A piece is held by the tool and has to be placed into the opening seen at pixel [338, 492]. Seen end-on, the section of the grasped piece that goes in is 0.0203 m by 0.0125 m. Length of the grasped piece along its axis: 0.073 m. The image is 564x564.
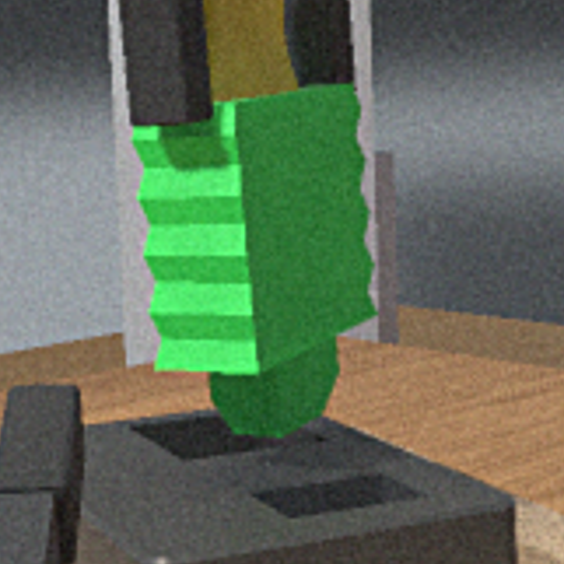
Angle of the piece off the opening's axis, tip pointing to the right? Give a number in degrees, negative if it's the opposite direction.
+3
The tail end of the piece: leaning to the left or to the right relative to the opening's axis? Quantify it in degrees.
Left, 3°
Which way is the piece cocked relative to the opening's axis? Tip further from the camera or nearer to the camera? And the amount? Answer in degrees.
Further, 2°
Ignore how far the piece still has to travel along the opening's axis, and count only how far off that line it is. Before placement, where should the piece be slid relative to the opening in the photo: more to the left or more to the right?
It should be slid more to the right.
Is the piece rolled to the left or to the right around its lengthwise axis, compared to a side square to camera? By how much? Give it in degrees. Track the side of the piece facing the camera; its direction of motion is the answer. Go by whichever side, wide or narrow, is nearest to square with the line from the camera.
Left, 30°
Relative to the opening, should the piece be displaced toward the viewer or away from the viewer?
Toward the viewer
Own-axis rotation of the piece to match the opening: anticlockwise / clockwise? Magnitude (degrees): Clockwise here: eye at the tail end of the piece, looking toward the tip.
Clockwise, 35°
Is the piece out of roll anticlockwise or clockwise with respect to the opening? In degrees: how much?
Anticlockwise, 35°
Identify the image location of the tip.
(279, 423)
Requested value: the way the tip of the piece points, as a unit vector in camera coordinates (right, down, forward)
[0.10, 0.98, 0.14]
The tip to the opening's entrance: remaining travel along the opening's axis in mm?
6.8 mm
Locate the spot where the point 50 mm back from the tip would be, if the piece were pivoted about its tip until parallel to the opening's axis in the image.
(268, 112)
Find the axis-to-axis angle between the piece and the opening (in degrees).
3°
